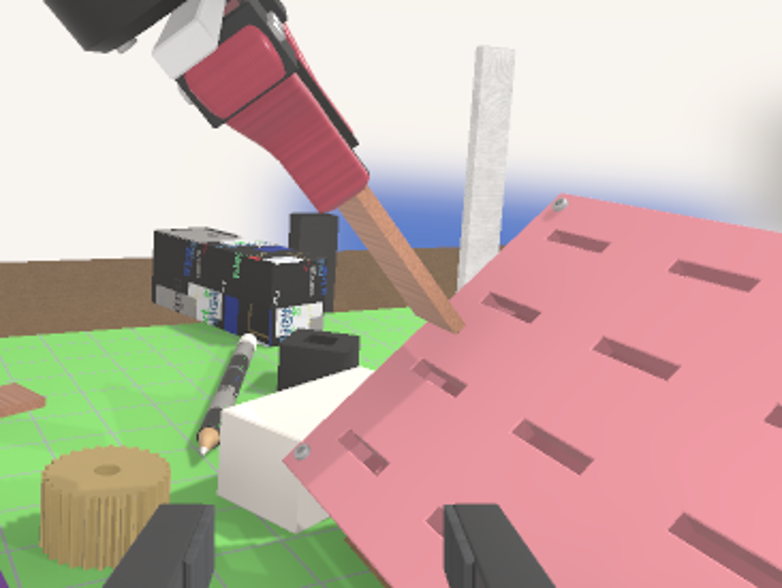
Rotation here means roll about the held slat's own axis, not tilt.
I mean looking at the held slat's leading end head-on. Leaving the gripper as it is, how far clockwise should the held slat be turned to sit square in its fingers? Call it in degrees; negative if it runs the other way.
-23.0
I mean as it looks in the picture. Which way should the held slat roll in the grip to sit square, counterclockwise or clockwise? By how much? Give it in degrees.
clockwise, 23.0 deg
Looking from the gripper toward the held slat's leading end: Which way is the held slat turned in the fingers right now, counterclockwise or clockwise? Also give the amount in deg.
counterclockwise, 23.0 deg
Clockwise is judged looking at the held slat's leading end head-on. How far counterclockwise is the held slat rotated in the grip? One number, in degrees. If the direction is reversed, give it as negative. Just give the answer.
-23.0
